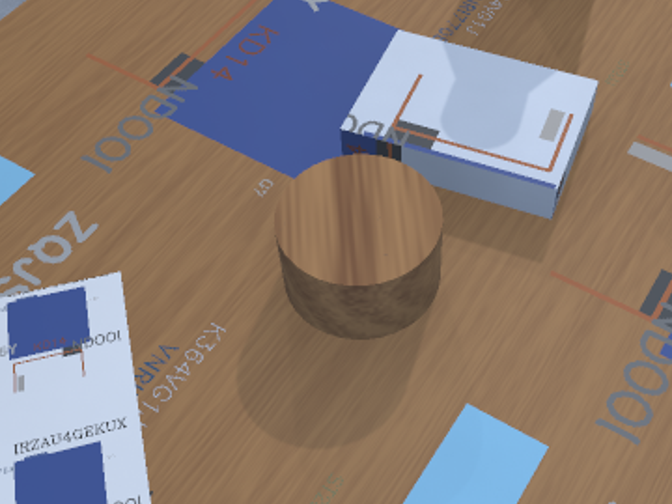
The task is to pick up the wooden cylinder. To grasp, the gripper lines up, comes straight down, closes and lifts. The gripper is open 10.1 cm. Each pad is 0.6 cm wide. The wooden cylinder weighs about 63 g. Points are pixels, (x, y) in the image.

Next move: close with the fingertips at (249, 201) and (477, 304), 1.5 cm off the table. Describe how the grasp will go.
It's held firmly, and lifts cleanly.
